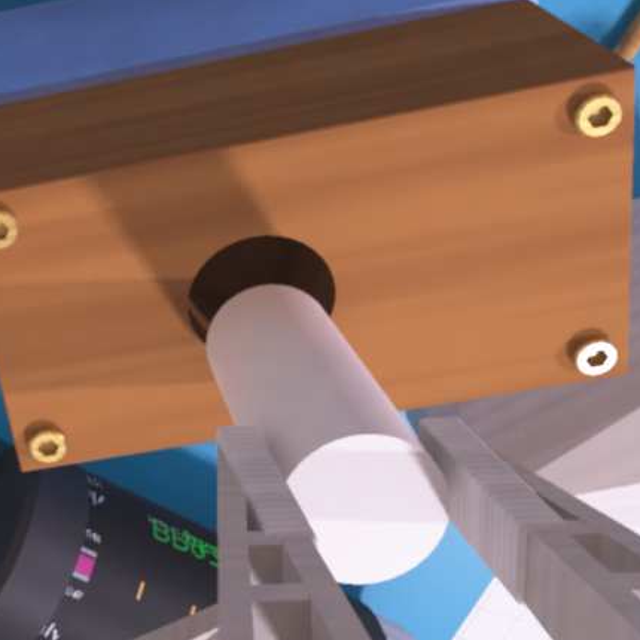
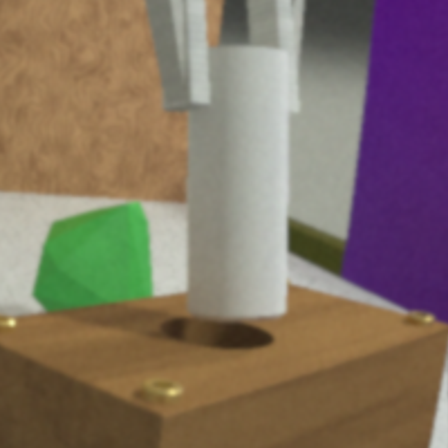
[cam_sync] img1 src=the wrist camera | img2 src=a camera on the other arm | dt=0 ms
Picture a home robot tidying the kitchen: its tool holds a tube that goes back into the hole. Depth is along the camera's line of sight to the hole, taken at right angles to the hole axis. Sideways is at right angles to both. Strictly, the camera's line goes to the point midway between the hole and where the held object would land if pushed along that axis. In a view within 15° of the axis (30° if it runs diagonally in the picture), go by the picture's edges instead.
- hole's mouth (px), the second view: [217, 332]
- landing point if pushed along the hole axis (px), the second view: [233, 338]
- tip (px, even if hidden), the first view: [267, 340]
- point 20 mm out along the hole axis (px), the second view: [229, 229]
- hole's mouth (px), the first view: [261, 300]
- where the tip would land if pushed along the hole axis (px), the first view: [261, 325]
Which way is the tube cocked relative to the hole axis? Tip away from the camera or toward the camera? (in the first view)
away
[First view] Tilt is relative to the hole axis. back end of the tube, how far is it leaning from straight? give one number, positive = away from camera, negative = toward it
-8°
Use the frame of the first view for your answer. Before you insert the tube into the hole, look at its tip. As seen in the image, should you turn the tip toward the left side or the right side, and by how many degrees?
The right side, 3 degrees
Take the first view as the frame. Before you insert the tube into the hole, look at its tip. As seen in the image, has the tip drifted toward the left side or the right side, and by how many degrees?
The left side, 3 degrees
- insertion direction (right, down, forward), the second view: [-0.11, 0.99, 0.13]
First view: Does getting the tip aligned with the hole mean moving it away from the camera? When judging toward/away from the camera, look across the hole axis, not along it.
no
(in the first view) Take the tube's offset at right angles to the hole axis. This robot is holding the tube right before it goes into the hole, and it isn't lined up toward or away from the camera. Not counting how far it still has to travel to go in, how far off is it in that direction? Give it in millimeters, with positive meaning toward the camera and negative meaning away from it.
-4.1 mm
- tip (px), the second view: [236, 315]
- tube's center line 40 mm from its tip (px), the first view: [340, 470]
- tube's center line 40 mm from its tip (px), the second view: [238, 101]
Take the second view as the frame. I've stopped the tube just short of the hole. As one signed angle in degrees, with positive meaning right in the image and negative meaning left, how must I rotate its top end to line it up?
6°
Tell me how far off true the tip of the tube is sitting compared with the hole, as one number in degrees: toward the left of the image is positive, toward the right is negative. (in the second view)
-6°
